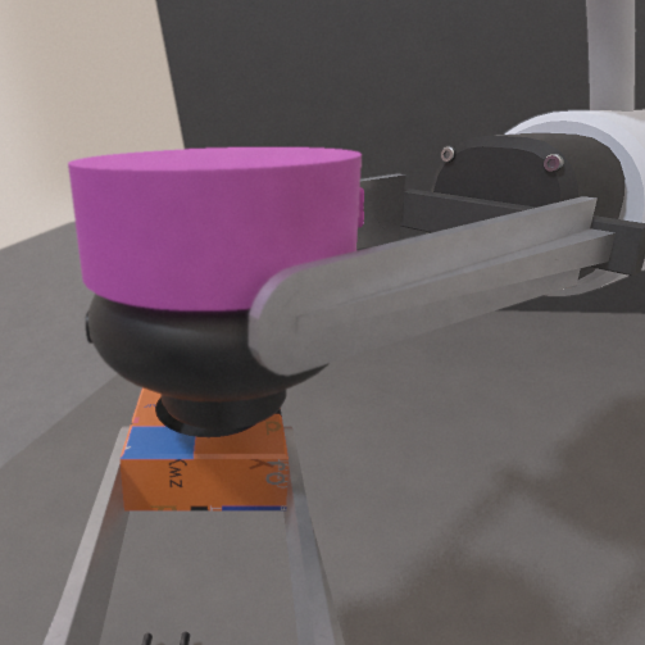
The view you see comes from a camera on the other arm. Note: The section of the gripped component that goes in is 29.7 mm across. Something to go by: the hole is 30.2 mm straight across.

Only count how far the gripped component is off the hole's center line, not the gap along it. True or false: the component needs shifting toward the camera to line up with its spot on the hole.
False

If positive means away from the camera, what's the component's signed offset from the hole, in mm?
-15 mm

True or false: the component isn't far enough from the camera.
True

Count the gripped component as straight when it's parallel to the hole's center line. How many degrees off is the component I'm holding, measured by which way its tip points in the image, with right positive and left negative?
2°

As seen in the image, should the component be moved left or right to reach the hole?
Left

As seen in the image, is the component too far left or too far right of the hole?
Too far right

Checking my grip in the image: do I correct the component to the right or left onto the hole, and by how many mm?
Left, 3 mm
